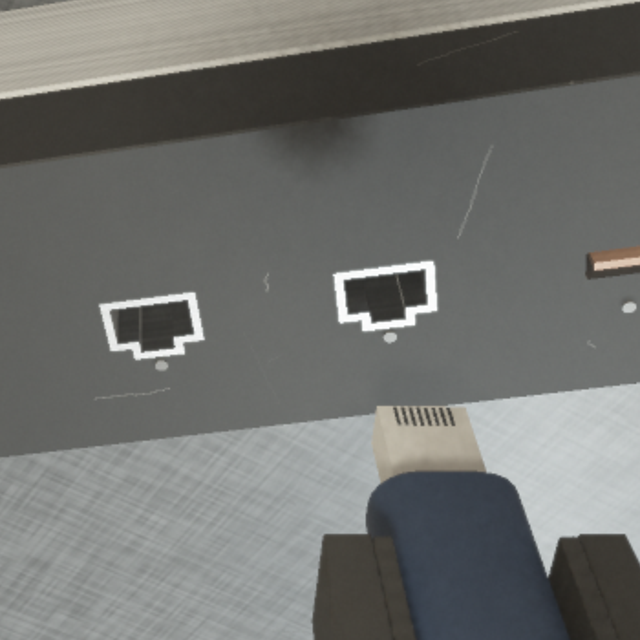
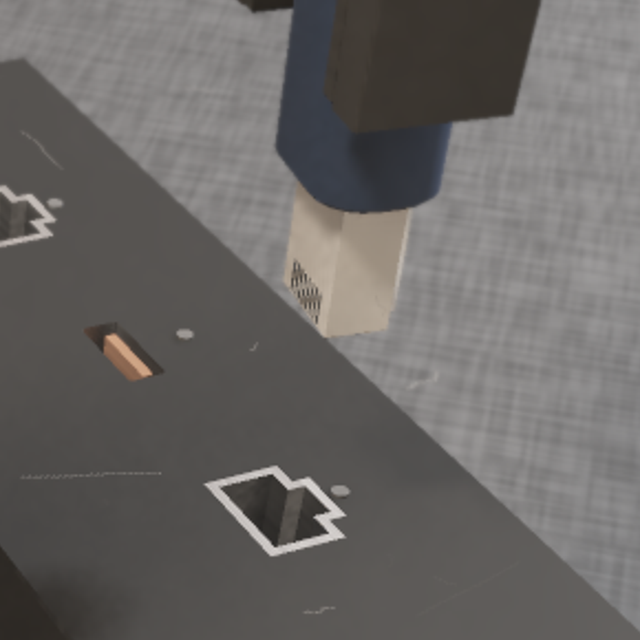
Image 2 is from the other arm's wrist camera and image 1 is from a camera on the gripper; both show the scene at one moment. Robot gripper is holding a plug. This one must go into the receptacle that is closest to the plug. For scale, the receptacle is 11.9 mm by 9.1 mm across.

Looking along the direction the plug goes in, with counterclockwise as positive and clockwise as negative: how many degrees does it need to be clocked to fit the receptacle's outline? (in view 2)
11°

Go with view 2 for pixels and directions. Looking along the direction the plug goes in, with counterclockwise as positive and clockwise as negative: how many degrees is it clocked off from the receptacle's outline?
-11°

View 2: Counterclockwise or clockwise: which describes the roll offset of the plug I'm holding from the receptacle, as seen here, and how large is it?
Clockwise, 11°.

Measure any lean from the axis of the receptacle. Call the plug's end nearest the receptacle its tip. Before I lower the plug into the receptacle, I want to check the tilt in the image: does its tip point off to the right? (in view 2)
Yes

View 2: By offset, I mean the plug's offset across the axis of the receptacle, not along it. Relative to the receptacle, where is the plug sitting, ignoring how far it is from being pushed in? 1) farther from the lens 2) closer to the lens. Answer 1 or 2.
1

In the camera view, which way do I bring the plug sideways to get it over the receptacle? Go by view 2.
To the left

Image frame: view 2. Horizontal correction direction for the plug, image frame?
left
